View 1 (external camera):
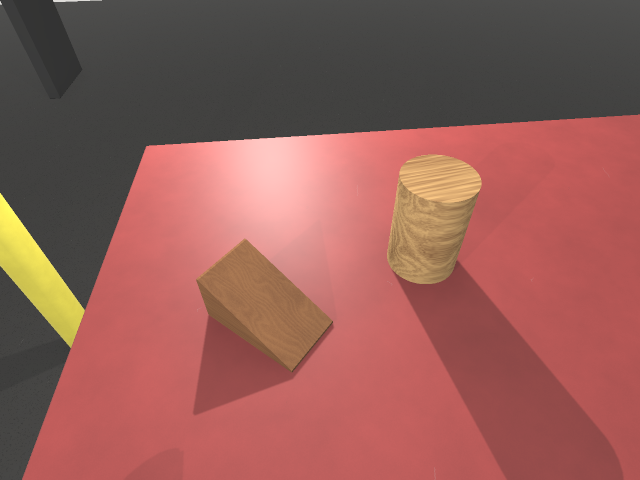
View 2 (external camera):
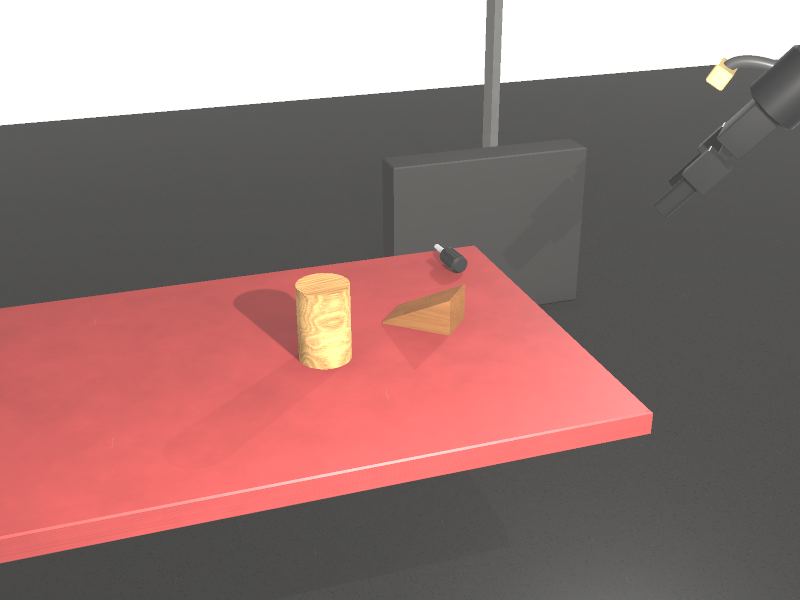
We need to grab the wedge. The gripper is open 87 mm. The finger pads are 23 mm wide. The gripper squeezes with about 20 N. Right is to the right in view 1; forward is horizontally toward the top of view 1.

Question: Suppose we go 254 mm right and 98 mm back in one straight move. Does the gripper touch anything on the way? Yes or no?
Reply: No
